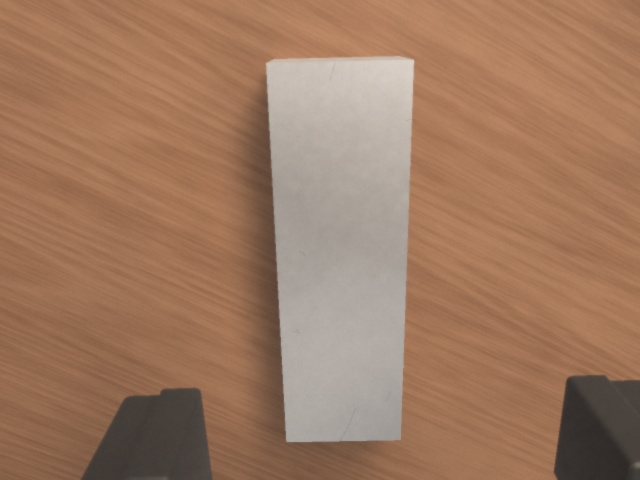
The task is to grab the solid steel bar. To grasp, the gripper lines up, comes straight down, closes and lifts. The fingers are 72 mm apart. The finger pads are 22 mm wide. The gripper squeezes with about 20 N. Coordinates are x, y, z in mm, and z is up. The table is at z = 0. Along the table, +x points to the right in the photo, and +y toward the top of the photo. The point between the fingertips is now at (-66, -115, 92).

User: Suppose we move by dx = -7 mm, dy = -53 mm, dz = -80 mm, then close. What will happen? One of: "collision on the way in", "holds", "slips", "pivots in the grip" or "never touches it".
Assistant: pivots in the grip

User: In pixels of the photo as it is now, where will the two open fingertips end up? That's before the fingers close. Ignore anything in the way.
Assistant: (238, 407) and (430, 401)

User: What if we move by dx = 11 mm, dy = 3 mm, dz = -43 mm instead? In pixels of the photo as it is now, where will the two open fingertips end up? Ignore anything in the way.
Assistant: (275, 323) and (535, 314)
